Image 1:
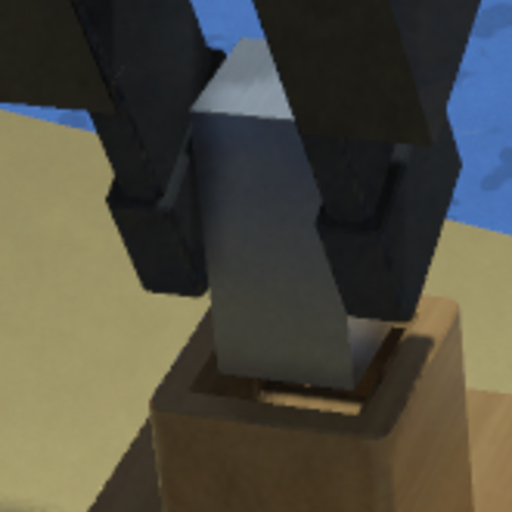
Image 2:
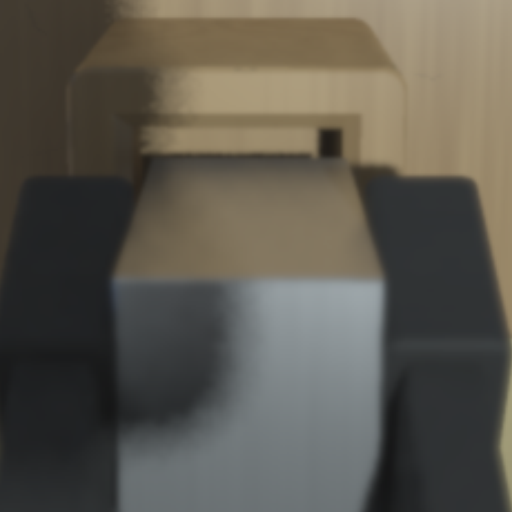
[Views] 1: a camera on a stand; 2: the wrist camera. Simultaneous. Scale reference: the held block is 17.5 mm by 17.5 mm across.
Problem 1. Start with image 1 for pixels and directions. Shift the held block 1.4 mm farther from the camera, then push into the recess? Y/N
Yes. It's already straight, so go ahead.
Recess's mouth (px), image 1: [304, 351]
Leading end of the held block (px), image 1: [309, 343]
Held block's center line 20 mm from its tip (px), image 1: [296, 205]
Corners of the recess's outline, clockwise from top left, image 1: [257, 300], [405, 317], [354, 406], [203, 386]
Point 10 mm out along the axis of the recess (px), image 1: [298, 284]
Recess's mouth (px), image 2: [237, 233]
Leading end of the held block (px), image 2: [250, 250]
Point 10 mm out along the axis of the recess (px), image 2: [236, 265]
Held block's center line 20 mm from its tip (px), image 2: [249, 321]
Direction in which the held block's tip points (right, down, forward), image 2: [0.00, -0.20, 0.98]
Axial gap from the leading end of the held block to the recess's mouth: 2.1 mm
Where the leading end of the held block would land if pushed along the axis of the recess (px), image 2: [250, 244]
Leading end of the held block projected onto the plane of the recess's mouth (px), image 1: [311, 357]
